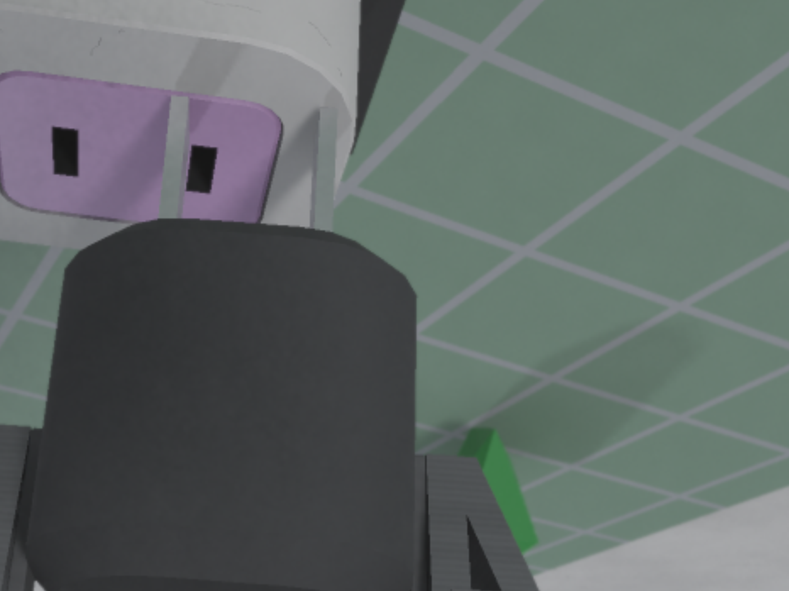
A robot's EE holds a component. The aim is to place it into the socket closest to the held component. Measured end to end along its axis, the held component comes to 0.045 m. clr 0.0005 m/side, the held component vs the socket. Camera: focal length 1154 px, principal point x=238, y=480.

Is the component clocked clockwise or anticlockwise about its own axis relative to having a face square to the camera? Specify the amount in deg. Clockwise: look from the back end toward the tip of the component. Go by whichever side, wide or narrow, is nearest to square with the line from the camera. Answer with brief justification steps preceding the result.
Across its tip, its midline runs from x=172, y=116 to x=333, y=128
Square to the camera, that would run from x=172, y=116 to x=333, y=128
So it's rolled about 0°
=> 0 degrees
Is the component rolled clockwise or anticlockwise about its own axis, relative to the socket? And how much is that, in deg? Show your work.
Across its tip, its midline runs from x=172, y=116 to x=333, y=128
Matched to the socket, that would run from x=172, y=111 to x=332, y=133
So it's rolled about 5° anticlockwise
=> Anticlockwise, 5 degrees
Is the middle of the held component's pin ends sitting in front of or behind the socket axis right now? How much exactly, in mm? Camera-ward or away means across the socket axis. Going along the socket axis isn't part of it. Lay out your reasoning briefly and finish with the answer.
Tip at x=253, y=122, socket at x=133, y=161
Gap along the axis ≈ 0.2 mm
Pushed straight in, it lands at x=253, y=121
Its miss has a component of 53.9 px toward the viewer
Scale that way ≈ 6.94 px/mm
Offset = 53.9 / 6.94 = 7.8 mm
=> In front, 7.8 mm
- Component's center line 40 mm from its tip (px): x=220, y=557
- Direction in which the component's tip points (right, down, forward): [0.07, -0.93, 0.36]
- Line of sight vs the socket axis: 54 degrees
